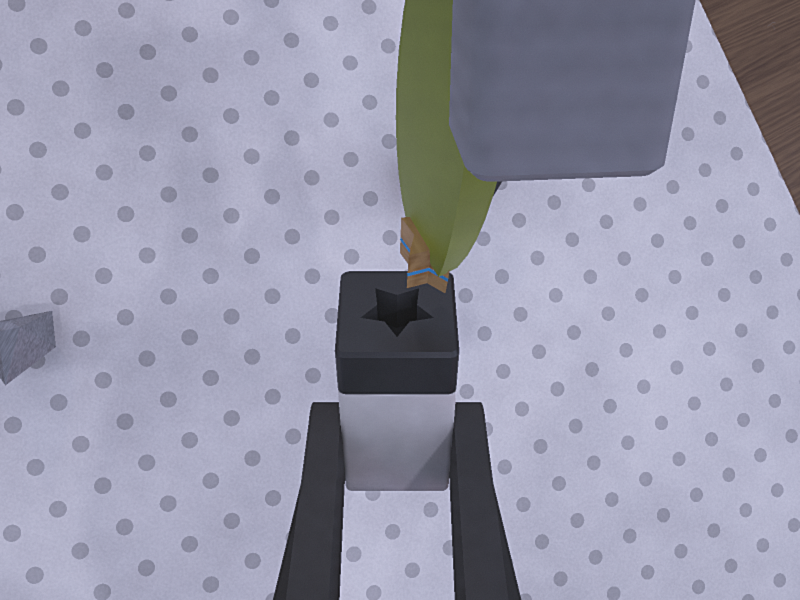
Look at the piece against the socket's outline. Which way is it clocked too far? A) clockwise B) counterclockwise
B

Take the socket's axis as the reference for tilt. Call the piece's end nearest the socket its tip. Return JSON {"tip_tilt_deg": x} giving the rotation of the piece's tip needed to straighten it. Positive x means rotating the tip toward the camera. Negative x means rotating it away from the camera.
{"tip_tilt_deg": 25.3}

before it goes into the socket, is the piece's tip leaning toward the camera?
no

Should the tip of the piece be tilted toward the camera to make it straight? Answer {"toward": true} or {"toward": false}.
{"toward": true}

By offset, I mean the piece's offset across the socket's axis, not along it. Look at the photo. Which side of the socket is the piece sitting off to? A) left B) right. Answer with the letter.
B
